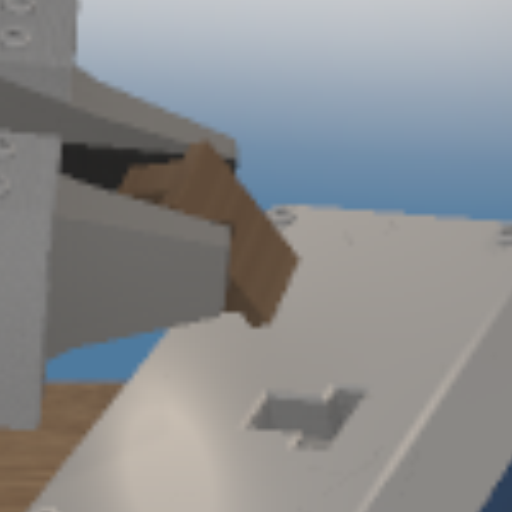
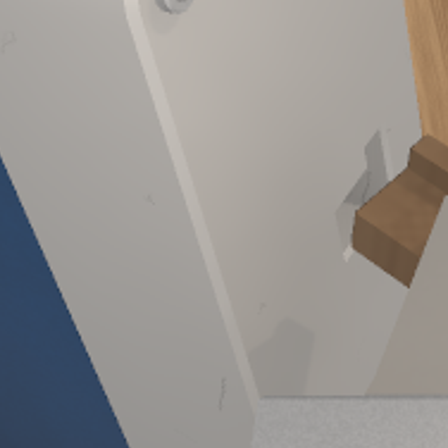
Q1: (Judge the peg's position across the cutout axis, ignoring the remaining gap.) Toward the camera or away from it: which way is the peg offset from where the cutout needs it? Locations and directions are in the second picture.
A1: Toward
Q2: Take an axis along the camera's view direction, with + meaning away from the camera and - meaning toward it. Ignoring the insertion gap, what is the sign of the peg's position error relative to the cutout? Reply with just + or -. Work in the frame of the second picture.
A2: -
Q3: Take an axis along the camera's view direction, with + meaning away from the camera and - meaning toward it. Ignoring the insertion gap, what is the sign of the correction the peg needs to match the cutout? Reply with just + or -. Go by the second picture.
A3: +
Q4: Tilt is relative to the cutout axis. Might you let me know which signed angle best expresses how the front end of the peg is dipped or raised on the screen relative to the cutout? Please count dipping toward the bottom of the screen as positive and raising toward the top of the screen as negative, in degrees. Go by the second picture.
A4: -20.5°
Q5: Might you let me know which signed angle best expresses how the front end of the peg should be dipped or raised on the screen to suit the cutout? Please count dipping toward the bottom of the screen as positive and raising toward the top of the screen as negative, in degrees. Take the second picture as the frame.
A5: +20.5°
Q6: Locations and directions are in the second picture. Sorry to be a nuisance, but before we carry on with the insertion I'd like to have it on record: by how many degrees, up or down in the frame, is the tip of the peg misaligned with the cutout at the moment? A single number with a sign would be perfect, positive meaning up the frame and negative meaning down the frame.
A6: +20.5°
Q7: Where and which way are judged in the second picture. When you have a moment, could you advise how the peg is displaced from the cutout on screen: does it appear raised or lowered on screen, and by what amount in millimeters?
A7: Raised, 0.7 mm
